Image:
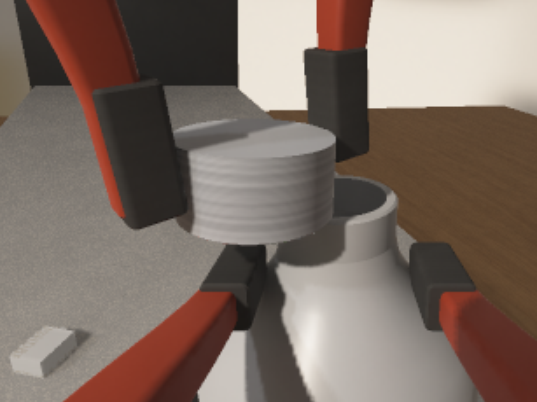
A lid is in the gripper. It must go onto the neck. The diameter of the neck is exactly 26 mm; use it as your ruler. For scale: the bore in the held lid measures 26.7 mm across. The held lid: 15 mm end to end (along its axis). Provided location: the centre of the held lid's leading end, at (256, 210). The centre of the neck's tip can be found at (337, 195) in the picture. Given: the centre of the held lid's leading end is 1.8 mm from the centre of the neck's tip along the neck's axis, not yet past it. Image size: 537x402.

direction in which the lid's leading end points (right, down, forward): [-0.05, 0.93, 0.35]
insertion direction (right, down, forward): [0.00, 0.92, 0.39]
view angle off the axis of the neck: 67°
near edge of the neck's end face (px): (343, 221)
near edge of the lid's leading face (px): (249, 246)
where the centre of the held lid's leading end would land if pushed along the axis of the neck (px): (257, 219)

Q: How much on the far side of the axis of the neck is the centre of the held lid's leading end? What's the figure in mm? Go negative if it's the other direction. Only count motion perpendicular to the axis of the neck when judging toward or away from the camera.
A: -9.9

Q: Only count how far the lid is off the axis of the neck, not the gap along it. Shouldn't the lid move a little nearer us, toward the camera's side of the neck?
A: No
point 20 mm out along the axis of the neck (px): (336, 103)

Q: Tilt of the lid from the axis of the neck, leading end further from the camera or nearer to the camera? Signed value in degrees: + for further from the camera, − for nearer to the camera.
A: -2

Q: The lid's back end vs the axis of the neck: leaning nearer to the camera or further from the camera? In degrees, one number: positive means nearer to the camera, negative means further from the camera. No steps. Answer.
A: -2
